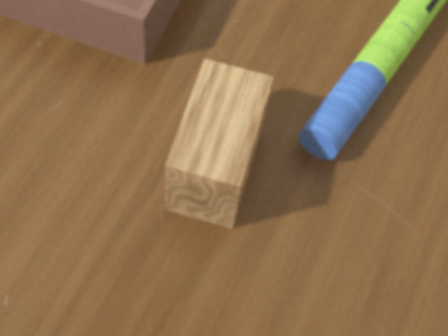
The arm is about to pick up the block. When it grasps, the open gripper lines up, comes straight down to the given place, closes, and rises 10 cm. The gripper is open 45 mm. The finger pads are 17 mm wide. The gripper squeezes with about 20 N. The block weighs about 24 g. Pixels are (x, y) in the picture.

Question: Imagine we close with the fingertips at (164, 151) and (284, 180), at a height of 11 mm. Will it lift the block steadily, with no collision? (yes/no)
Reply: yes
